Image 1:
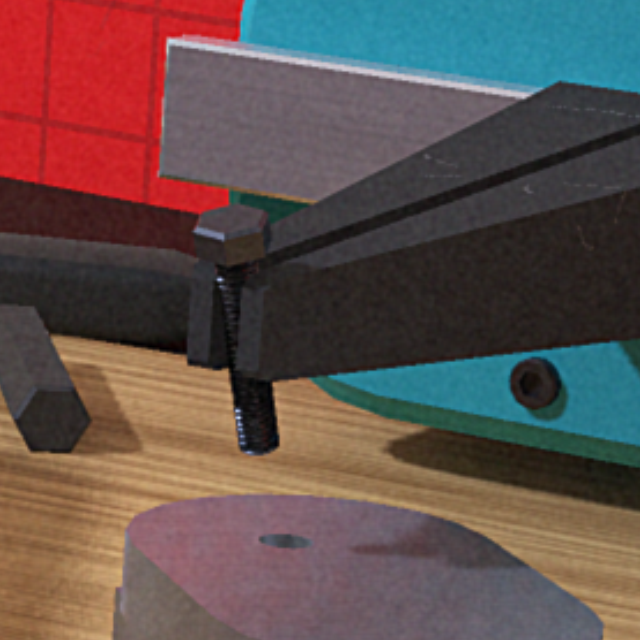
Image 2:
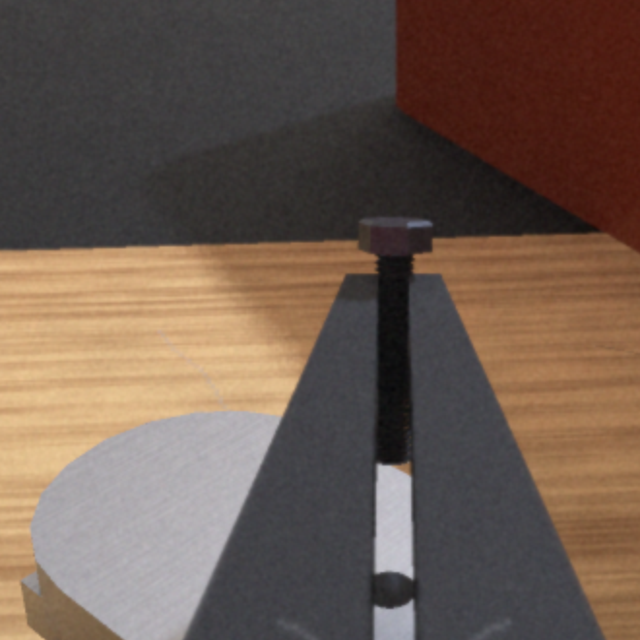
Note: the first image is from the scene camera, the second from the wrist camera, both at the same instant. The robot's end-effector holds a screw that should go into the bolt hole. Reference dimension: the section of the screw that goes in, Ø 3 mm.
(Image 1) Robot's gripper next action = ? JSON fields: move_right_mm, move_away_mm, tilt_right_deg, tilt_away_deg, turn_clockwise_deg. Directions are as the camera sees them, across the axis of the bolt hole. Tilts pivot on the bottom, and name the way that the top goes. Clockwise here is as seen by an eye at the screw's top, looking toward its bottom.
{"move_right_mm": 2.4, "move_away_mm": 4.2, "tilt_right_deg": 10, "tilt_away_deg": 16, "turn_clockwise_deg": 0}
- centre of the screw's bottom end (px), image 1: [259, 446]
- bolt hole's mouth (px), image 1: [285, 541]
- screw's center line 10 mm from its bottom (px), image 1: [243, 318]
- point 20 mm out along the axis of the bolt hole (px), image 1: [306, 266]
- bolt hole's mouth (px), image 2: [389, 589]
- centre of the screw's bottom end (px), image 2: [390, 460]
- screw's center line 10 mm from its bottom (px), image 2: [393, 324]
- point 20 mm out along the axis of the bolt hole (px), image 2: [388, 347]
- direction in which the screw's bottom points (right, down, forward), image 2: [-0.02, 0.99, 0.11]
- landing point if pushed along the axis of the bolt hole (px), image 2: [391, 546]
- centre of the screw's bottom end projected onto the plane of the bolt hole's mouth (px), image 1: [251, 553]
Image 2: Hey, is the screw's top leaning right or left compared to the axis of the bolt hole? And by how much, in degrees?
right, 1.4°
